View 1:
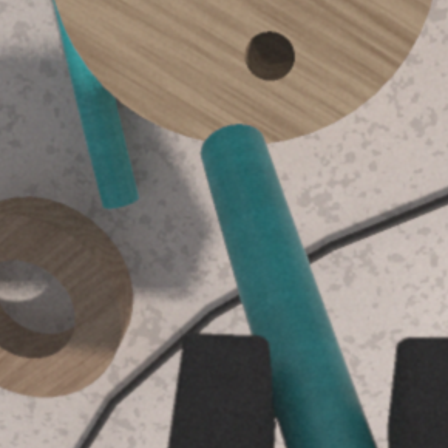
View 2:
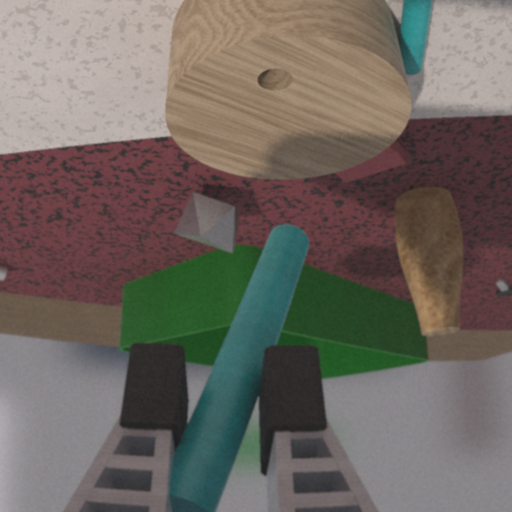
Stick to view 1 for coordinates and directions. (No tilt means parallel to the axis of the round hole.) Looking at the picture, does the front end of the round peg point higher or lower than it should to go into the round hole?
higher

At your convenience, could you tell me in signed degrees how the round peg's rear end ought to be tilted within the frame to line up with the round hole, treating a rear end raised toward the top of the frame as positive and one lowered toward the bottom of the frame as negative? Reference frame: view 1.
+27°

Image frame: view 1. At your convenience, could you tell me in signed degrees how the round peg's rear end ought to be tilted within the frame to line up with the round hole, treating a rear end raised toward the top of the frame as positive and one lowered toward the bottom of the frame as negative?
+27°

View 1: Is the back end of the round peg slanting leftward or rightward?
It slants rightward.

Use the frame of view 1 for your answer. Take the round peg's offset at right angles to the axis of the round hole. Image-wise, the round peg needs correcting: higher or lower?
Higher

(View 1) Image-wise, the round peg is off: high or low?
Low

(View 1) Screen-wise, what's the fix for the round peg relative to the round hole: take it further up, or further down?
Take it further up on the screen.

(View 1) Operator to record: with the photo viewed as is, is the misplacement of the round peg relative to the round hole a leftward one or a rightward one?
Leftward

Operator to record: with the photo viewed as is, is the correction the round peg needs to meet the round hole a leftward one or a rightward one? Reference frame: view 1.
Rightward

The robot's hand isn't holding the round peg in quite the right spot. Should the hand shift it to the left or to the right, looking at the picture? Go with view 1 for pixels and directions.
It should shift it to the right.
